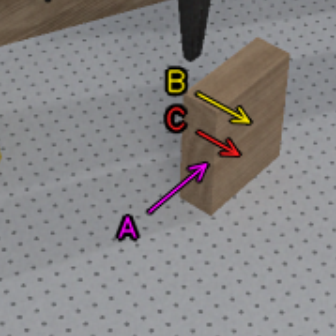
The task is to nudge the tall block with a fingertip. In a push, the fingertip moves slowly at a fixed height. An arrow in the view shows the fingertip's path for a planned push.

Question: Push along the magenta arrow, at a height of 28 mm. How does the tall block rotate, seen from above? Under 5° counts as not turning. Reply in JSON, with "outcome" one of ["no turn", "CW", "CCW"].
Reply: {"outcome": "no turn"}
